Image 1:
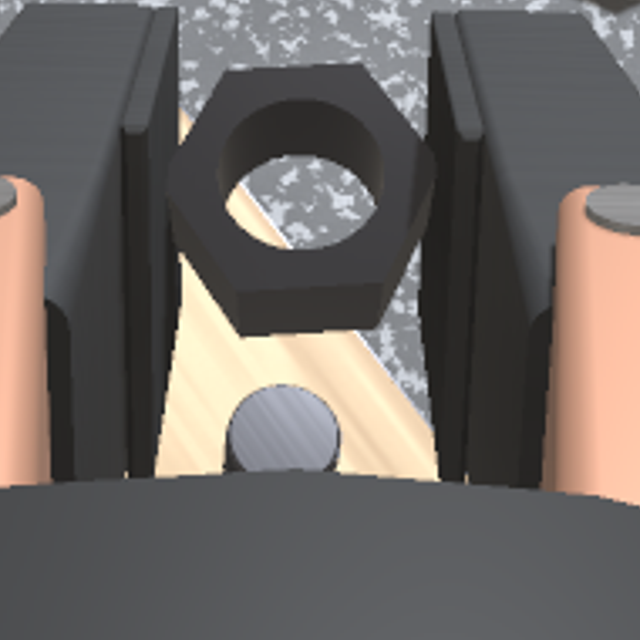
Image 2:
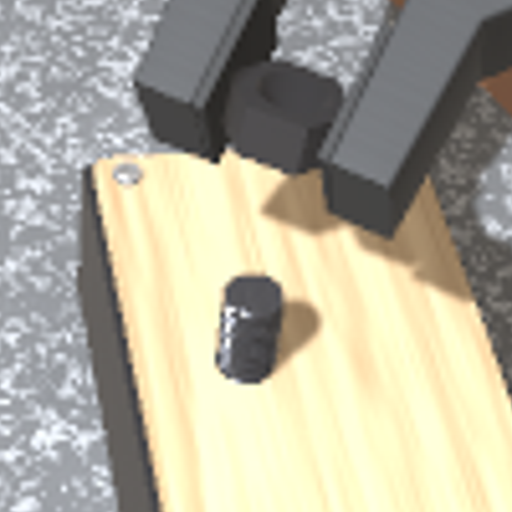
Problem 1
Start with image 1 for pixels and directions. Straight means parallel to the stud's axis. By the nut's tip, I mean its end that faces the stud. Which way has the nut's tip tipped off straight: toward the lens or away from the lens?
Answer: Away from the lens, by 10.2°.
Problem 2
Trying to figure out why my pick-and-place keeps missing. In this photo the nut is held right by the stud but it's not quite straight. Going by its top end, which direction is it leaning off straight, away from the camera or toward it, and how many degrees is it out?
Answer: Toward the camera, 10.2°
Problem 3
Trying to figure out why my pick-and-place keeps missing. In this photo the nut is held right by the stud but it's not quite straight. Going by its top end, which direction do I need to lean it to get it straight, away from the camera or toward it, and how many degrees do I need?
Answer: Away from the camera, 10.2°
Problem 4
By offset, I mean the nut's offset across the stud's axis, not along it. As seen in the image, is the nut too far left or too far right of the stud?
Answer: Too far left
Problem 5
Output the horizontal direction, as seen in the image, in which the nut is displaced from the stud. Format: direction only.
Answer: left
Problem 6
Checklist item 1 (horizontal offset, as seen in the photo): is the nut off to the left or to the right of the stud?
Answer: Left
